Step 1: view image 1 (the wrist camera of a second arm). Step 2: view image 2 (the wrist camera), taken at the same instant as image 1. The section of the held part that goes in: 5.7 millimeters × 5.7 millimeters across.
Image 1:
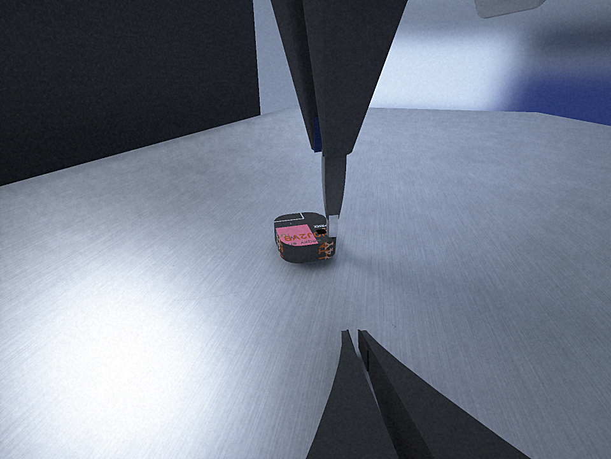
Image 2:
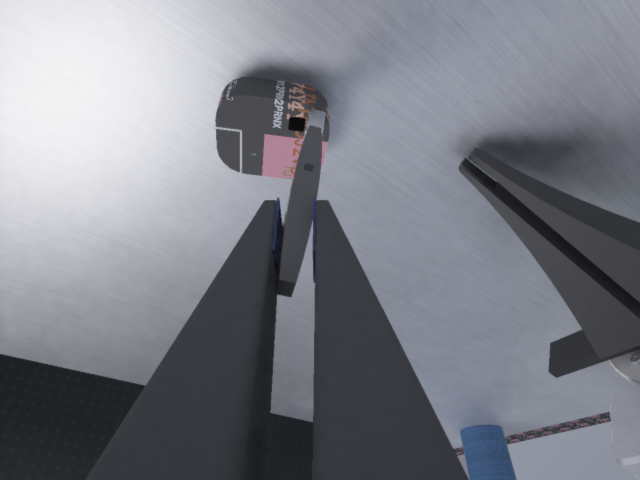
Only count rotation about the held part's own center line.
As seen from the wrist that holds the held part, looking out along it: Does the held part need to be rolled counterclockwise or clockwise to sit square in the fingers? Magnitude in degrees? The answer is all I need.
Counterclockwise, 13.4°
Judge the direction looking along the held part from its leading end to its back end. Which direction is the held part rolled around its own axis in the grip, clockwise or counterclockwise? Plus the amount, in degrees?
Counterclockwise, 13.4°
